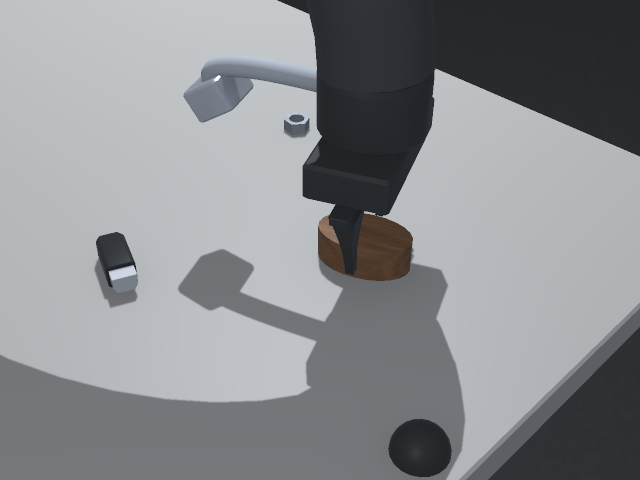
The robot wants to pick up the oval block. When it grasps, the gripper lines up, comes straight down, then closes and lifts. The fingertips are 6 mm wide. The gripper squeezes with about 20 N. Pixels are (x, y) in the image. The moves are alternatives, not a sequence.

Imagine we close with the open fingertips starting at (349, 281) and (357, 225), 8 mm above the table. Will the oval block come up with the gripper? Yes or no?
Yes

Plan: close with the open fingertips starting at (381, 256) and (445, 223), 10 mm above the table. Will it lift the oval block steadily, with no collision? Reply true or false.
false

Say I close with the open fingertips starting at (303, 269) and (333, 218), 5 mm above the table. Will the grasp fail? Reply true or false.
true

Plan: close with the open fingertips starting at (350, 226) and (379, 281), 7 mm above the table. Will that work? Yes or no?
Yes

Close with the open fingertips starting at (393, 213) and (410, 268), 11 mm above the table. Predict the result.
A finger catches its edge, and pushes it aside.

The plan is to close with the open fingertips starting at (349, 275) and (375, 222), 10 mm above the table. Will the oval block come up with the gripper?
Yes.

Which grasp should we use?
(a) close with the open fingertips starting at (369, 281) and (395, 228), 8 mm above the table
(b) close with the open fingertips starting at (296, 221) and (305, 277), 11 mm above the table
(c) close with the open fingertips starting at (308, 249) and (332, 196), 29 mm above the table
(a)

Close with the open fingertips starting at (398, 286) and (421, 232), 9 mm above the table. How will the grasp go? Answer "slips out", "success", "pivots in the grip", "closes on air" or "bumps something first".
slips out

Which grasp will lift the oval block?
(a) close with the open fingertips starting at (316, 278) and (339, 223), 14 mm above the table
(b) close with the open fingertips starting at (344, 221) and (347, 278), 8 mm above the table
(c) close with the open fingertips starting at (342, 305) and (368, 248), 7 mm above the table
(b)

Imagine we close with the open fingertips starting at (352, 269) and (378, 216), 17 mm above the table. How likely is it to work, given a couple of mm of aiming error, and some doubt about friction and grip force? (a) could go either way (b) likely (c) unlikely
b
